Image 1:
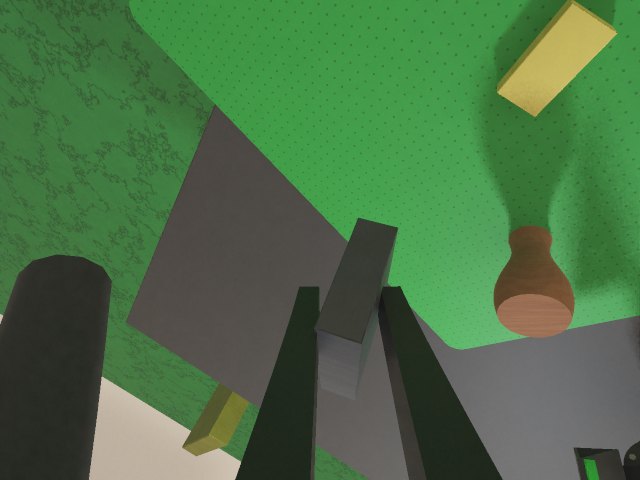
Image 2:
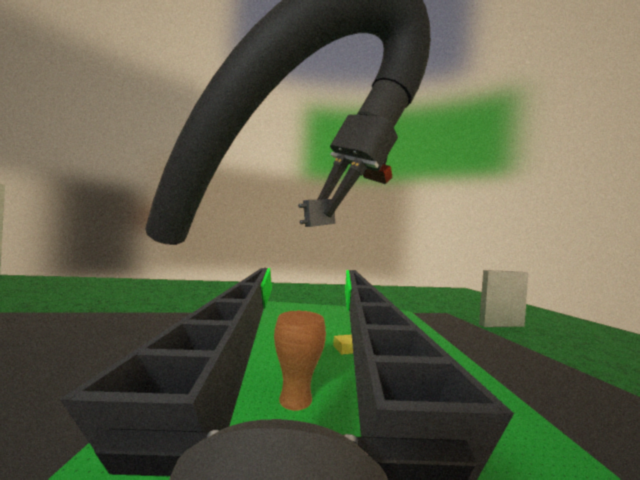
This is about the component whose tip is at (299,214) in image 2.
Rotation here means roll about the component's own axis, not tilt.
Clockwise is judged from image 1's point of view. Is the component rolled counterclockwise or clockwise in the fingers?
Clockwise
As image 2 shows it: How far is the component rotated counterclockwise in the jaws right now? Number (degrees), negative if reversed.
19.6
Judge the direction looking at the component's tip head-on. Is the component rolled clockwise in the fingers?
No
